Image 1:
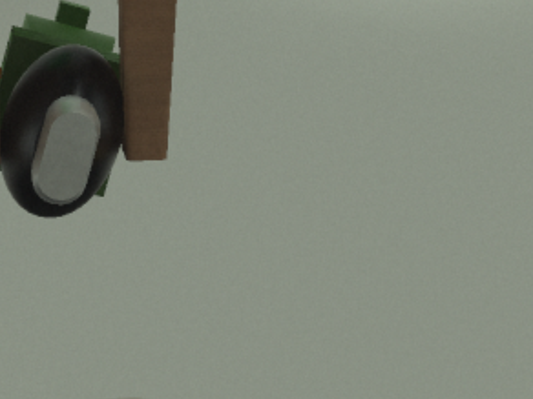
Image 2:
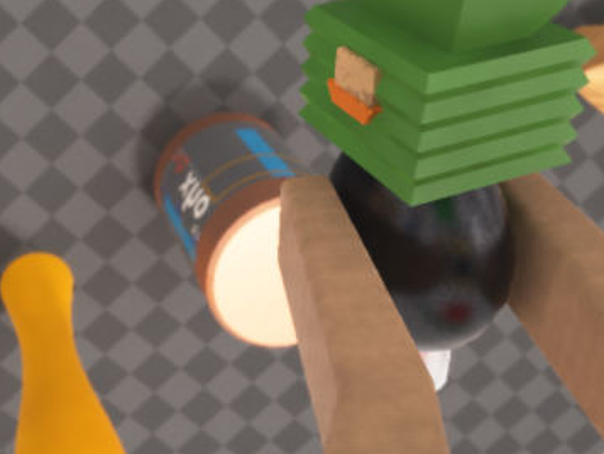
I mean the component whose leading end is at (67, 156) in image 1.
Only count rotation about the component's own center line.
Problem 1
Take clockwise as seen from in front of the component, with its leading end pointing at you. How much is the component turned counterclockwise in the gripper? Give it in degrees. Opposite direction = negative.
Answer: -17
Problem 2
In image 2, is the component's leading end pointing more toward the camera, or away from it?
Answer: Away
